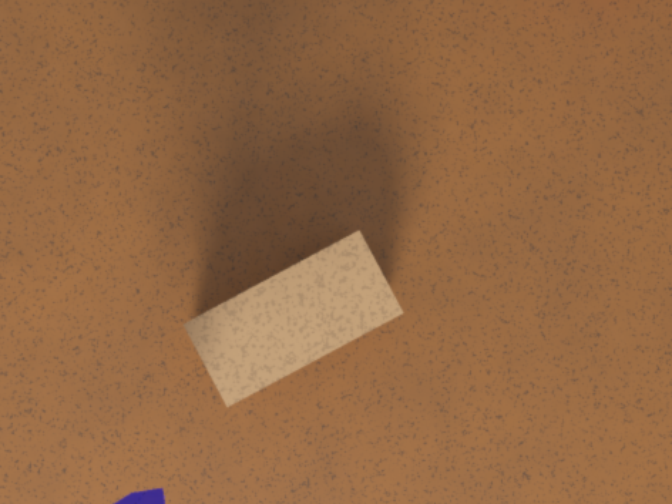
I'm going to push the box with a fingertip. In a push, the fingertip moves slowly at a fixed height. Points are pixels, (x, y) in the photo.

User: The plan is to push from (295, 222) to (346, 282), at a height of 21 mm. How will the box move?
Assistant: It slides, and turns clockwise by about 25° (seen from above).
